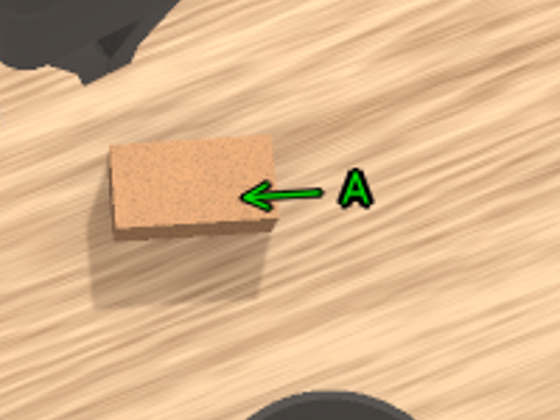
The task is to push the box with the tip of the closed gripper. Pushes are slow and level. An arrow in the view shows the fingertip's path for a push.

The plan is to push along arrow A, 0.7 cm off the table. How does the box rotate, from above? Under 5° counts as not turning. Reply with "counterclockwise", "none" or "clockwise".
none
